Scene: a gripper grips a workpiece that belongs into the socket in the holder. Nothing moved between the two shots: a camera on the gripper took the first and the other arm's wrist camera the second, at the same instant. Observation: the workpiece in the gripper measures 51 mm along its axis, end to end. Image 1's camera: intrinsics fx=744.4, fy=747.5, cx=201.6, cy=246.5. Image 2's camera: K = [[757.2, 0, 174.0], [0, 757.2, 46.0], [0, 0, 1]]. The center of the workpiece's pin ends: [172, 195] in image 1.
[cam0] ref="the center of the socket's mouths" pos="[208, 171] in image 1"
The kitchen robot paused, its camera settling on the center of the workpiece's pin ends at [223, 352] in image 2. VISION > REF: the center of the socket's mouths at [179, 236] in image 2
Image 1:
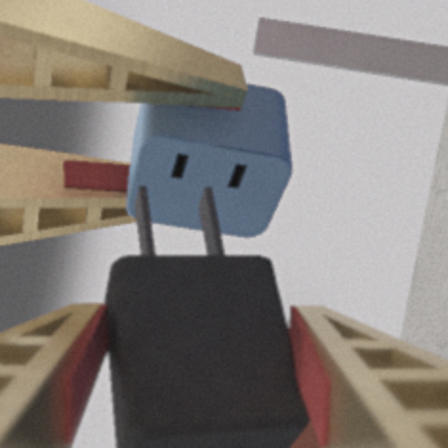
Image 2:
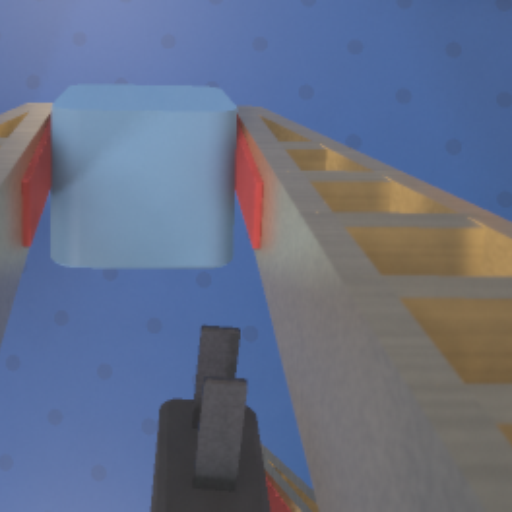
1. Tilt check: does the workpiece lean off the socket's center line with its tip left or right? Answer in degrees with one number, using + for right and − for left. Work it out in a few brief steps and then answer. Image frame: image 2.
Tip at [223, 352]
20 mm back along its center line: [211, 462]
If it were straight, that would be at [220, 477]
The difference has a component of 8.8 px left
At about 6.37 px/mm, that's 8.8 / 6.37 = 1.4 mm
Its rear end leans asin(1.4 / 20) = 4° that way, so its tip points right
=> 4
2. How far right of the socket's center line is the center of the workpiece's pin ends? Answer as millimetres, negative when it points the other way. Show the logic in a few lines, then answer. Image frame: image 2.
Tip at [223, 352], socket at [179, 236]
Gap along the axis ≈ 15.3 mm
Pushed straight in, it lands at [225, 254]
Its miss has a component of 46.5 px right
Scale that way ≈ 6.33 px/mm
Offset = 46.5 / 6.33 = 7.3 mm
=> 7.3
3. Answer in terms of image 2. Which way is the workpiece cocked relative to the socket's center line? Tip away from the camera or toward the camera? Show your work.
Tip at [223, 352]
20 mm back along its center line: [211, 462]
If it were straight, that would be at [220, 477]
The difference has a component of 12.9 px away from the camera
At about 3.9 px/mm, that's 12.9 / 3.9 = 3.3 mm
Its rear end leans asin(3.3 / 20) = 9° that way, so its tip points toward the camera
=> toward
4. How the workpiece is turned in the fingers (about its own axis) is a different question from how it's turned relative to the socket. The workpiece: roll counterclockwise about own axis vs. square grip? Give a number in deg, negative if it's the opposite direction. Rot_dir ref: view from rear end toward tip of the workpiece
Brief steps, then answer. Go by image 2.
Across its tip, its midline runs from [202, 350] to [243, 353]
Square in the fingers, that would run from [203, 348] to [243, 355]
So it's rolled about 11° clockwise
=> -11
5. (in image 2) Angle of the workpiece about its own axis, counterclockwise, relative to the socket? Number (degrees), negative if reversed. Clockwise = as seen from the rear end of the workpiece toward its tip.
2
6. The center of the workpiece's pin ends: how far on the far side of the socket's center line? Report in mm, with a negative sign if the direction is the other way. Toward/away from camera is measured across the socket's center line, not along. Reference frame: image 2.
-8.1
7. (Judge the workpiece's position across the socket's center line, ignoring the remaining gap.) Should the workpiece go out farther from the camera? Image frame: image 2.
Yes
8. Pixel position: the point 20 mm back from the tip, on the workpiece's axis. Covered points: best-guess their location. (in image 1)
[186, 283]
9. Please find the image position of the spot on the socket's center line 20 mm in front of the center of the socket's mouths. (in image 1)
[208, 242]
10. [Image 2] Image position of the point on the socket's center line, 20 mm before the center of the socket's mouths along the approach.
[177, 355]
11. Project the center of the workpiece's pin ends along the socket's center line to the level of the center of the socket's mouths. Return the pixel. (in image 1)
[175, 141]
